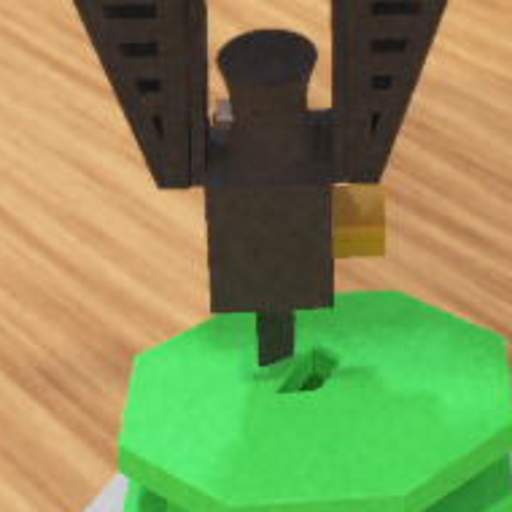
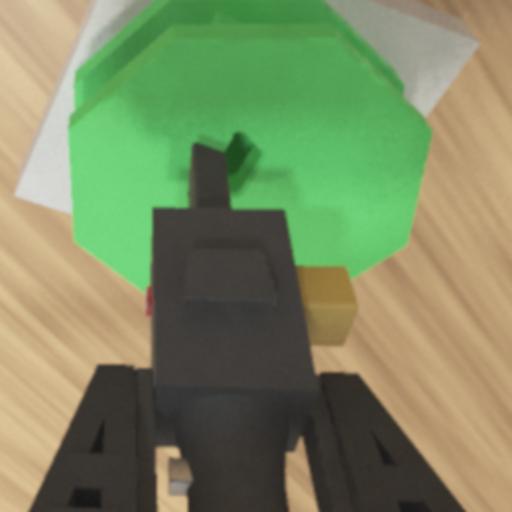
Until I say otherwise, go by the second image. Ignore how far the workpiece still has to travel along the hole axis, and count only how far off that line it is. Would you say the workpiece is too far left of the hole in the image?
Yes
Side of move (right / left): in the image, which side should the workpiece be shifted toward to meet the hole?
Right
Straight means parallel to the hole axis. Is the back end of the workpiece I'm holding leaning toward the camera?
No.
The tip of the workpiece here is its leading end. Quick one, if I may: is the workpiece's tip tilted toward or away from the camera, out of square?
Toward
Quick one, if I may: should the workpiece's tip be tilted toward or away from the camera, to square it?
Away
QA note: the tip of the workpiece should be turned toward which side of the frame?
Left
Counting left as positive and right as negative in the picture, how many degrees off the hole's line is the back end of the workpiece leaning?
3°
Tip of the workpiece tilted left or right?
Right
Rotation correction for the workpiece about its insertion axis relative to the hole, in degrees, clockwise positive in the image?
+22
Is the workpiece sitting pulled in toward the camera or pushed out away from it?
Pulled in toward the camera, 4 mm.
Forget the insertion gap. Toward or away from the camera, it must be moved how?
Away from the camera
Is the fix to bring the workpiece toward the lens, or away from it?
Away from the lens, 4 mm.
